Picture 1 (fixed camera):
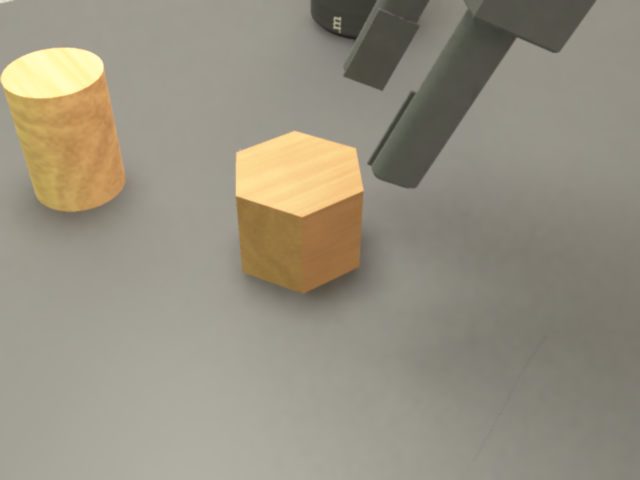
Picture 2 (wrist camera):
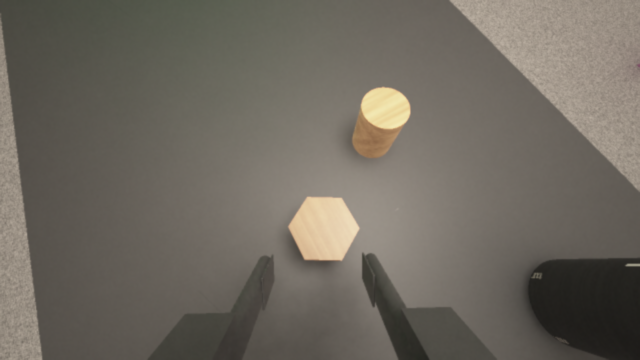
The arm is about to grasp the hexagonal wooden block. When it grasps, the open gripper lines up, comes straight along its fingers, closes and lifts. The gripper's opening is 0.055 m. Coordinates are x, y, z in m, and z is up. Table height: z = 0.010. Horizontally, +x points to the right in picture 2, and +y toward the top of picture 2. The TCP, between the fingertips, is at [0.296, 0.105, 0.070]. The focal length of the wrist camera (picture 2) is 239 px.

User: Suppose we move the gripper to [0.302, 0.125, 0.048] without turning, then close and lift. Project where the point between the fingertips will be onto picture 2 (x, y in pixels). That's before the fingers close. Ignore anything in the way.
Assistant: [325, 238]

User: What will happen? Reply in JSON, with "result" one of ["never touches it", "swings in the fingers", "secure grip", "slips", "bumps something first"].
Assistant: {"result": "slips"}
